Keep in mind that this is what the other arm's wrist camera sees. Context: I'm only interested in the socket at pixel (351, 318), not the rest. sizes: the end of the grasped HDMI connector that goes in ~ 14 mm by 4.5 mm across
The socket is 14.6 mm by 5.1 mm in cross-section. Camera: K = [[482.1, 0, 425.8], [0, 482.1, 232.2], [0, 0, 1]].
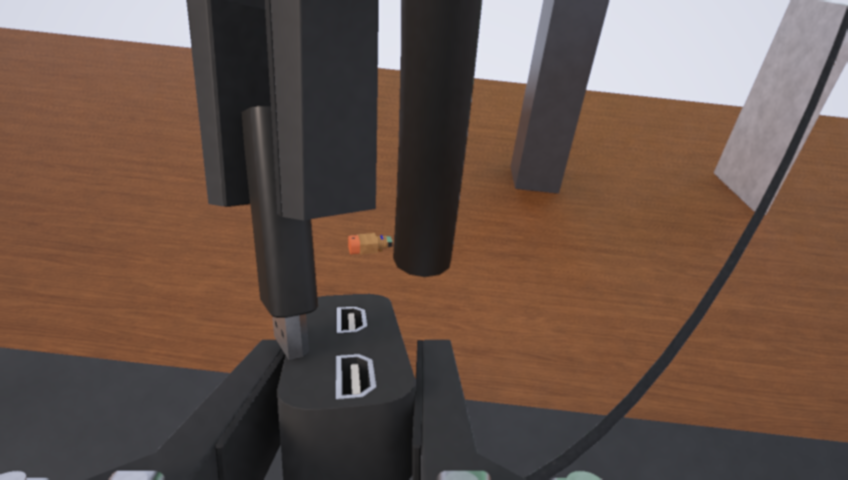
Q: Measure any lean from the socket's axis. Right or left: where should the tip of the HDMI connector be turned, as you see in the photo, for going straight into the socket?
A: left
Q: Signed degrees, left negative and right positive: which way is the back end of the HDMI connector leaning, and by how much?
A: -2.0°
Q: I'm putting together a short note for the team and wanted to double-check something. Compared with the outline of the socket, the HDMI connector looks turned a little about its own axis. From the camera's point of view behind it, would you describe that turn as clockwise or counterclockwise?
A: Counterclockwise
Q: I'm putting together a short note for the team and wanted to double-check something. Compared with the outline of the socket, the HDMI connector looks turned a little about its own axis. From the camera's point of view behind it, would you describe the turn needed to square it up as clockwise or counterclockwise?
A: Clockwise
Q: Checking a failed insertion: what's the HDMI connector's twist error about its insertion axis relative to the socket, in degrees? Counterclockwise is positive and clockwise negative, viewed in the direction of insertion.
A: 18.4°
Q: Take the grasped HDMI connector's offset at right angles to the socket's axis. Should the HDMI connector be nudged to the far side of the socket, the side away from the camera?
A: Yes
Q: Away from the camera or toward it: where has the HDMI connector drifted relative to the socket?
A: Toward it
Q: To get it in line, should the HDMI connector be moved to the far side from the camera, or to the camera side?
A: To the far side from the camera, 14 mm.
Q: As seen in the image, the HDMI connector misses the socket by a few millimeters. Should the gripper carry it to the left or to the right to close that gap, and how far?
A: To the right, 13 mm
